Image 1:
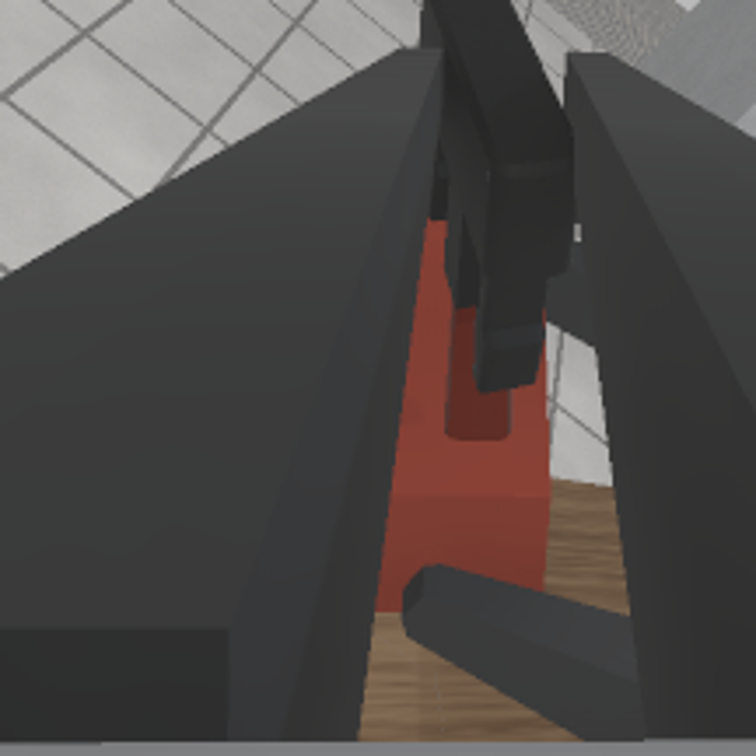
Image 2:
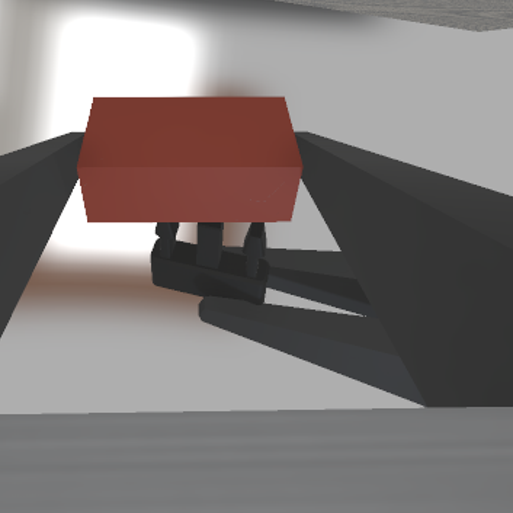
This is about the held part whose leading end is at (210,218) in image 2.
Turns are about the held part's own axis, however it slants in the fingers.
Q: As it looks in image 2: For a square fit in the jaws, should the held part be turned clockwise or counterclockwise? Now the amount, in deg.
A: 15 deg counterclockwise
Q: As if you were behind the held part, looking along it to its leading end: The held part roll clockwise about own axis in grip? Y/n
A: No
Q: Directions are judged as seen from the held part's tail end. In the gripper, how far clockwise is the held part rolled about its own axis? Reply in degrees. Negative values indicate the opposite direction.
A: -15
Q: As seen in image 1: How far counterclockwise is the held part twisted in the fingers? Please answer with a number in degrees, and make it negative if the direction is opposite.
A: 15
